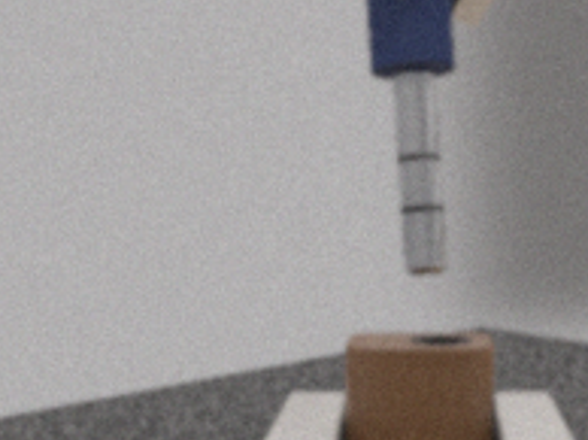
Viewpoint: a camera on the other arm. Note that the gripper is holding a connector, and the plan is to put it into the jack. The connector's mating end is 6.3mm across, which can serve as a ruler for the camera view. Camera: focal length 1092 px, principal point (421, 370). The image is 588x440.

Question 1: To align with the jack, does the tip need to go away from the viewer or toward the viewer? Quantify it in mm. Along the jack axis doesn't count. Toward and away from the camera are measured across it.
Unclear from this view: probably between 8 mm toward and 3 mm away. A closer look or another angle would help.
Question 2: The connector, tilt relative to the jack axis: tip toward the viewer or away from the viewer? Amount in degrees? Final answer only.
toward, 9.2°
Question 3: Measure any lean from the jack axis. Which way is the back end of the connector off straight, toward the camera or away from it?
Away from the camera, by 9.2°.
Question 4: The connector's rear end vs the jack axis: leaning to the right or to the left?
left
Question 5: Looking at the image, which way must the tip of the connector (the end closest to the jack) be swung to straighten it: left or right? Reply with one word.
left
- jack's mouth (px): (441, 340)
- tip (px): (426, 274)
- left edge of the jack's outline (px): (417, 340)
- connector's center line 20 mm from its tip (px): (417, 139)
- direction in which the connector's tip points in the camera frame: [0.07, 1.00, 0.04]
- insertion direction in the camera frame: [0.00, 0.98, 0.20]
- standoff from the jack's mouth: 9 mm
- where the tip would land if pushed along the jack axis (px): (426, 332)
